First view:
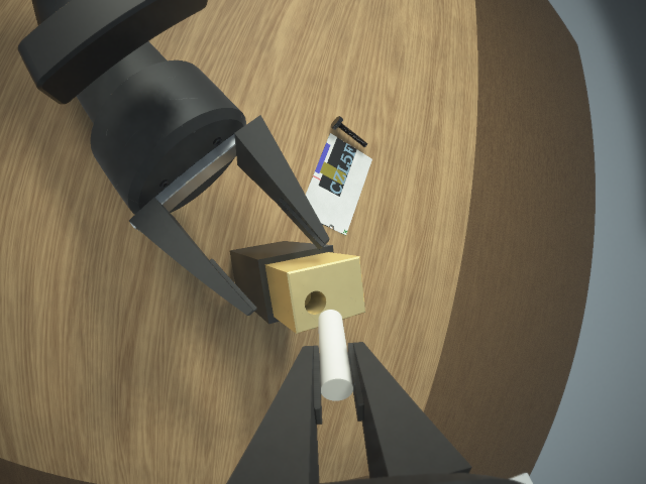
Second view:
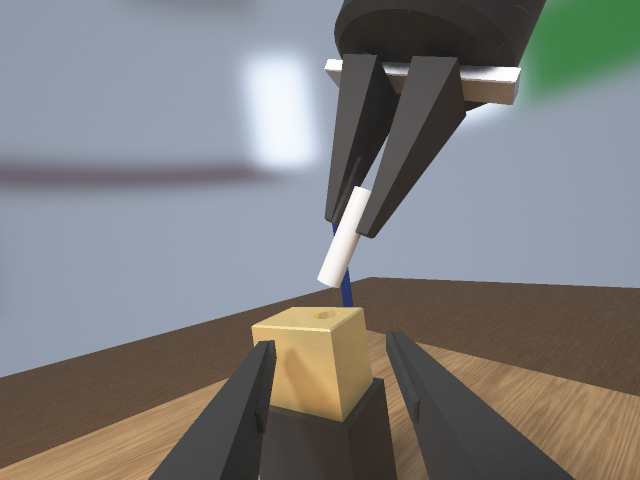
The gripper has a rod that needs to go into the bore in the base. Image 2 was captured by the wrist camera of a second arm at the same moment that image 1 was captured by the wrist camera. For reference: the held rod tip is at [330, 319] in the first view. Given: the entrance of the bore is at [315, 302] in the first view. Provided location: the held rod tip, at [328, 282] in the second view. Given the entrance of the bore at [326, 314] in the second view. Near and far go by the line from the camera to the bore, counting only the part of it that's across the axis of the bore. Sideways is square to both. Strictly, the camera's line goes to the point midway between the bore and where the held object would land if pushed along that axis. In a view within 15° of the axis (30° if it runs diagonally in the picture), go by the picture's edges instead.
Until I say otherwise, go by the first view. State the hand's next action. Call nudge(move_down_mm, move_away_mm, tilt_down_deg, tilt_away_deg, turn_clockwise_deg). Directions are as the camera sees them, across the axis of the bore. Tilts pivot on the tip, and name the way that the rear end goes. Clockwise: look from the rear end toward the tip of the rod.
nudge(-4.4, -3.5, -26, 15, 0)

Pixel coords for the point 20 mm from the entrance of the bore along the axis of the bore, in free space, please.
[335, 311]

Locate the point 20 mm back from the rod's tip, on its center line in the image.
[332, 345]

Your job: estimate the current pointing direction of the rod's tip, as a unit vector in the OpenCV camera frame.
[-0.03, -0.31, 0.95]

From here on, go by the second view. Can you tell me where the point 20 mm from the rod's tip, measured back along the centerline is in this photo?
[344, 243]

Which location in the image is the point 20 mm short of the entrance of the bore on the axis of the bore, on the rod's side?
[320, 271]

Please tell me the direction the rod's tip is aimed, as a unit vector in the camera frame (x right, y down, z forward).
[-0.37, 0.93, 0.06]

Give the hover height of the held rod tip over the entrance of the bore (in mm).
14

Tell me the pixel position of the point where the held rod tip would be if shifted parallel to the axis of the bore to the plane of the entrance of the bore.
[332, 311]

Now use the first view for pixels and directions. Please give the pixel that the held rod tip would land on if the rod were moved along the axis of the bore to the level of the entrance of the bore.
[317, 313]
